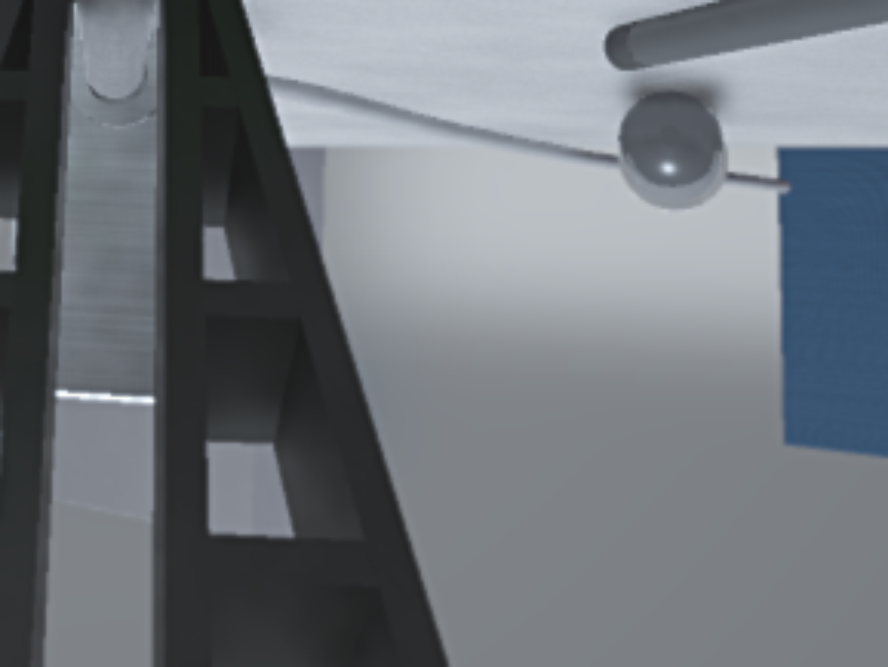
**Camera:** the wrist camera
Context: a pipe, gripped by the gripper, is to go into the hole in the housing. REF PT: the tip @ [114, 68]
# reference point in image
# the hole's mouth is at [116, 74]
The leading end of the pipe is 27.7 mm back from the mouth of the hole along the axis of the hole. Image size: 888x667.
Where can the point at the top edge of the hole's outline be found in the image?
[116, 44]

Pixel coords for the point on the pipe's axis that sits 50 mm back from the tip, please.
[115, 16]

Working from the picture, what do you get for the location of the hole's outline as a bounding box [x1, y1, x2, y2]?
[86, 44, 146, 104]

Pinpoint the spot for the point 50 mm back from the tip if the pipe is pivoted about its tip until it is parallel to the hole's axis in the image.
[80, 18]

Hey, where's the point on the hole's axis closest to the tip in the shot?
[102, 53]

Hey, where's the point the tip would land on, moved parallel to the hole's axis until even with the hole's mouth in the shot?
[127, 88]

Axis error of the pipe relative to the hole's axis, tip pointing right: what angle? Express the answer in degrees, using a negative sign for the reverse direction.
-4

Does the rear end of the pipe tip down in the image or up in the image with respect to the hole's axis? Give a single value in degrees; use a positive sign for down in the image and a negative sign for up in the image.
0

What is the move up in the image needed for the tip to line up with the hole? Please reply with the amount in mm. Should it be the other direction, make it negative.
+2.2
